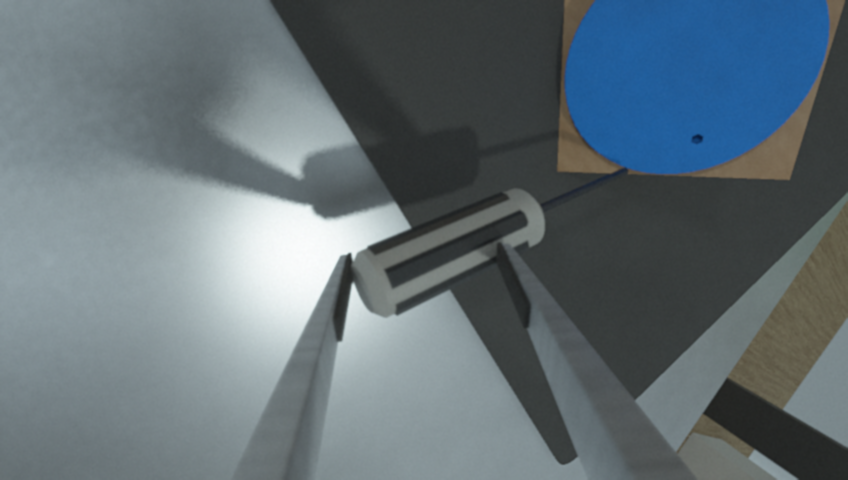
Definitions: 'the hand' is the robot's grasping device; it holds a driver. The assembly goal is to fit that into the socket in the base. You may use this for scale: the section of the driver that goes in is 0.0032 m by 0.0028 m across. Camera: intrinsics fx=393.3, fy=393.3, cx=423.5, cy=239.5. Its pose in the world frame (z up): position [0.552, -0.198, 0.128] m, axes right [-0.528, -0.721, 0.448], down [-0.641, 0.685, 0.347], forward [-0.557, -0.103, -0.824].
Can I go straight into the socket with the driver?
No. Swing the driver's back end 31° to the right, pivoting on its leading end. Twist it 6° anticlockwise, as seen from its back end. Shift the driver 23.1 mm to the right and 8.4 mm toward the viewer. Then slide it straight in.
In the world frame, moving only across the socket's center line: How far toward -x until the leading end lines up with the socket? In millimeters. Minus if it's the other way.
-4.0
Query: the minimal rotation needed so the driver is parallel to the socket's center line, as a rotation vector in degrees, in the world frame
[28, -14, -3]
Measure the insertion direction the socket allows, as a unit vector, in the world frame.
[-0.40, -0.71, -0.58]
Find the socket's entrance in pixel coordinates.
(697, 139)
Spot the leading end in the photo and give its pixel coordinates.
(625, 170)
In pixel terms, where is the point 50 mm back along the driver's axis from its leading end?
(531, 212)
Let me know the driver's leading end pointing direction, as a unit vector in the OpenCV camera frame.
[0.84, -0.36, 0.40]
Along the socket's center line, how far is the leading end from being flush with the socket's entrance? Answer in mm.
Can't tell exactly when looking along the axis: about 0 to 15 mm. A look from the side would settle it.
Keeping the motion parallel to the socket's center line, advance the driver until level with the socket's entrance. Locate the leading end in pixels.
(625, 169)
